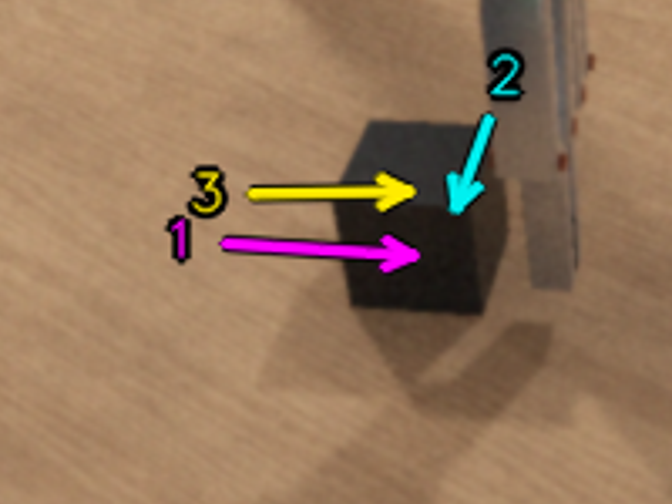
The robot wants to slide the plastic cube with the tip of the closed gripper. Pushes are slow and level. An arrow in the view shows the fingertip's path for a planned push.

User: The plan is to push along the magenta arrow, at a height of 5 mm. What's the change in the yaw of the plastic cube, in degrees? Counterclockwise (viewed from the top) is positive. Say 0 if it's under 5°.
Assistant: 0
